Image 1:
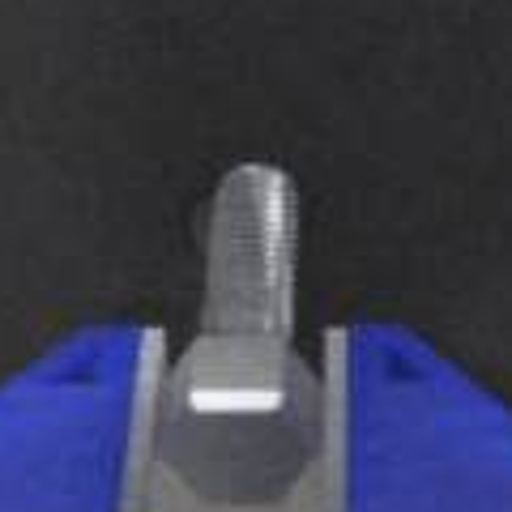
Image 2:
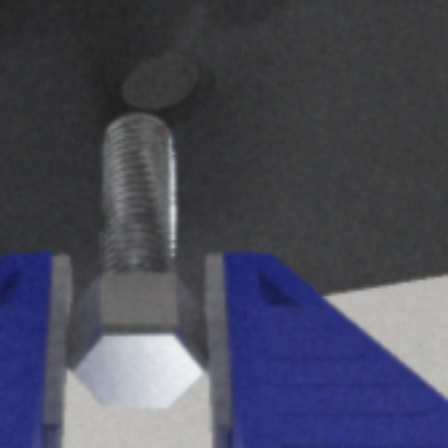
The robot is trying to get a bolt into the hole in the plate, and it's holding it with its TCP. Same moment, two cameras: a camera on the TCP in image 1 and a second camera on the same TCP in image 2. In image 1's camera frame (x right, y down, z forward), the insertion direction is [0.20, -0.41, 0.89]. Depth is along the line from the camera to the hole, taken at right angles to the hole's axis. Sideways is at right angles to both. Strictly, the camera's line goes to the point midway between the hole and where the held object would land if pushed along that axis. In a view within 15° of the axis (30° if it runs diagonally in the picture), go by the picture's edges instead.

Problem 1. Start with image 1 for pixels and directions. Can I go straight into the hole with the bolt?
Not yet. Swing the bolt's rear end 15.2° left and 2.3° to the near side, pivoting on its tip. Shift the bolt 6.6 mm to the far side. Then push it straight in.
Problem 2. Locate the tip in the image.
(257, 195)
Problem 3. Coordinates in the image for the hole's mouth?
(230, 240)
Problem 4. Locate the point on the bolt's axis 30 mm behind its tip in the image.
(241, 409)
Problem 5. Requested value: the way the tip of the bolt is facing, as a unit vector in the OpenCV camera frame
[-0.02, -0.55, 0.83]
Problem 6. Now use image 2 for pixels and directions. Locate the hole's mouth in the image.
(163, 91)
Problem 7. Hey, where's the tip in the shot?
(137, 138)
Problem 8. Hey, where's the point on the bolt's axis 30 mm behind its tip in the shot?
(137, 330)
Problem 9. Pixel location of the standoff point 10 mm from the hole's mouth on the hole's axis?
(184, 158)
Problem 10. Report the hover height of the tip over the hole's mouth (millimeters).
1.1 mm
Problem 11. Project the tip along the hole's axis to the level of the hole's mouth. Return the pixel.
(135, 131)
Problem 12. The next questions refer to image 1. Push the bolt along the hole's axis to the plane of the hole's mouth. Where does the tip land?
(260, 190)
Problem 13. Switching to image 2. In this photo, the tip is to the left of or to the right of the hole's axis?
left
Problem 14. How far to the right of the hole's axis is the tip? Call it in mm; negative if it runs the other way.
-4.3
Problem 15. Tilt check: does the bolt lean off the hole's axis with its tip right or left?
right
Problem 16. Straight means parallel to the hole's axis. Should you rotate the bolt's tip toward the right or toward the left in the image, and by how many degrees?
Toward the left, 10.1°
